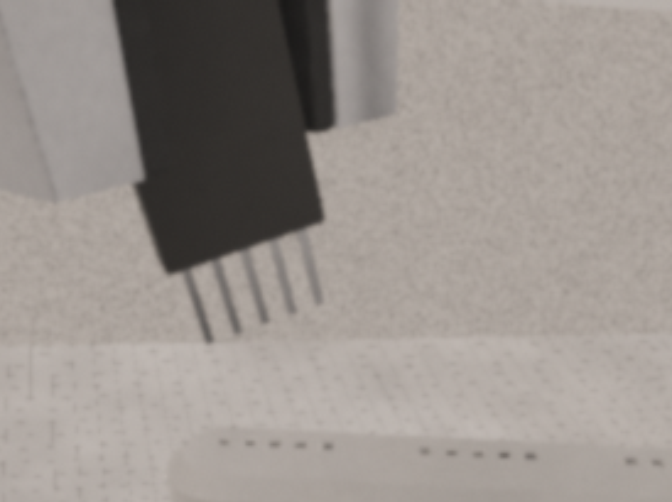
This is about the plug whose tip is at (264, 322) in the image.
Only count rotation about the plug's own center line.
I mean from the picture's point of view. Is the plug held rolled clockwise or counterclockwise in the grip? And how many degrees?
26° clockwise

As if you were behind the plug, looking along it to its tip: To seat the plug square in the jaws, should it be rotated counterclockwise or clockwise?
counterclockwise

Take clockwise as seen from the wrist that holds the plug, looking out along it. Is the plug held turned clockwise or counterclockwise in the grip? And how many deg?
26° clockwise

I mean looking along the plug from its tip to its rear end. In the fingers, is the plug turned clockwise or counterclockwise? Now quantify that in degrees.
26° counterclockwise
